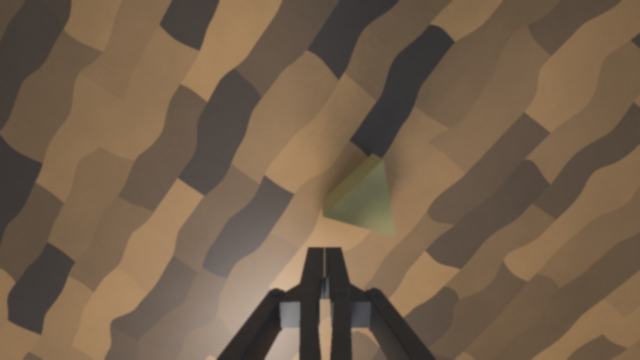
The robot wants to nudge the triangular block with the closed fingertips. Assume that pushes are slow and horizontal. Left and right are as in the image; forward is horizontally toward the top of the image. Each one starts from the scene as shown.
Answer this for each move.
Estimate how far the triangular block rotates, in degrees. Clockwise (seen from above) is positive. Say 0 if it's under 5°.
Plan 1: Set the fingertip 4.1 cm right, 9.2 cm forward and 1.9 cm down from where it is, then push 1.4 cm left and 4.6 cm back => 0
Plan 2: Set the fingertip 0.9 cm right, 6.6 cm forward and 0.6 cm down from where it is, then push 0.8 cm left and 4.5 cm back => -30
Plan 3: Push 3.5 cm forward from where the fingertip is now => 30
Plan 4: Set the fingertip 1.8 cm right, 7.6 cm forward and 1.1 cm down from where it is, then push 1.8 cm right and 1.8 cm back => 27
